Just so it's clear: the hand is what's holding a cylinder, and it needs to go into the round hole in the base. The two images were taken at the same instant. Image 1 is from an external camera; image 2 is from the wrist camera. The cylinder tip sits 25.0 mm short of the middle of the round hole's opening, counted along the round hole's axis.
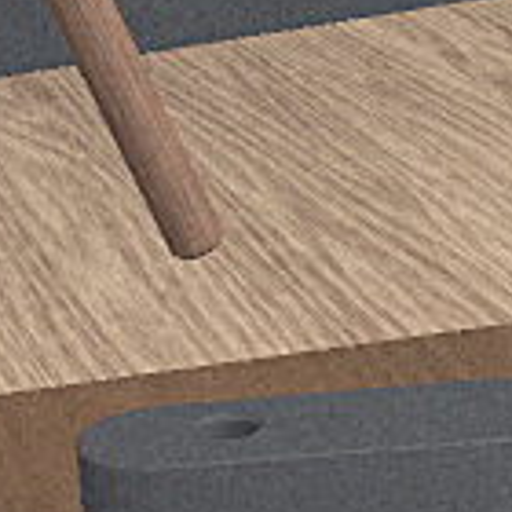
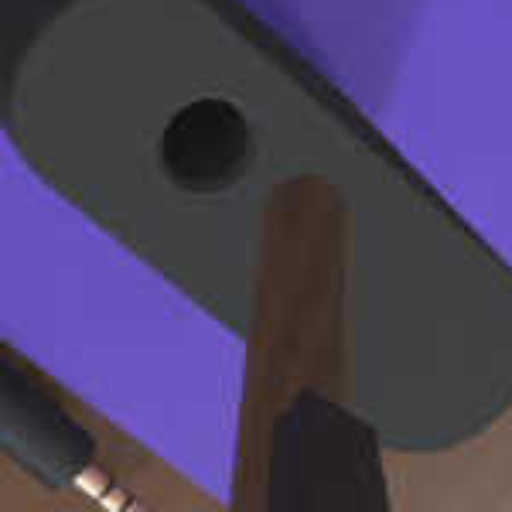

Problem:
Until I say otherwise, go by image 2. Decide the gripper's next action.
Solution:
Swing the cylinder's tail end 20.0 degrees right and 8.0 degrees toward the bottom of the picture, pivoting on its tip. Shift the cylinder 1 mm left and 3 mm toward the bottom of the picture. Then slide it straight in.
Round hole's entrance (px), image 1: (226, 425)
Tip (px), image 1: (200, 247)
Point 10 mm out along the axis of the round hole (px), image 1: (221, 357)
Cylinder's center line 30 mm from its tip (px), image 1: (107, 59)
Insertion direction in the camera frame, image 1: [0.12, 0.90, 0.42]
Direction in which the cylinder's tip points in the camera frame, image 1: [0.46, 0.74, 0.49]
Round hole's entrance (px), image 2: (208, 143)
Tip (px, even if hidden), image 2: (305, 214)
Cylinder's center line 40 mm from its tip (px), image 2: (297, 375)
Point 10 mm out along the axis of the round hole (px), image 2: (240, 184)
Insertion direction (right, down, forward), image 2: [-0.36, -0.37, 0.86]
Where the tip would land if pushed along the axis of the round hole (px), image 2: (218, 109)
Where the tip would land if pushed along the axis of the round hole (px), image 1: (214, 418)

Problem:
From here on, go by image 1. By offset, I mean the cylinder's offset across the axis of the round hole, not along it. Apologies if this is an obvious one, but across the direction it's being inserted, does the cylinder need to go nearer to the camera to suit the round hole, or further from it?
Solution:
nearer

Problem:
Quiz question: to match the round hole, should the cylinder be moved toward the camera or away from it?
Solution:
Toward it
